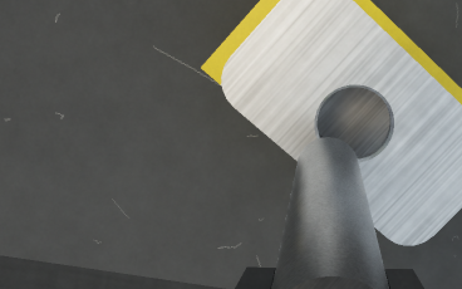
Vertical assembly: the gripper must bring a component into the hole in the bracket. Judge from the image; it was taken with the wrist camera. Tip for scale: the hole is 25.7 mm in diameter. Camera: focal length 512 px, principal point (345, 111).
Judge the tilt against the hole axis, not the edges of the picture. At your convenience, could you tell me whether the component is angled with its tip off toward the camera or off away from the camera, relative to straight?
Away

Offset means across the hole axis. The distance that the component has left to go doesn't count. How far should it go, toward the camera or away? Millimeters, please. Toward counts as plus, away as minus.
+8.9 mm

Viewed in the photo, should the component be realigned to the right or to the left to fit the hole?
Right

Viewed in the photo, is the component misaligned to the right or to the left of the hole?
Left
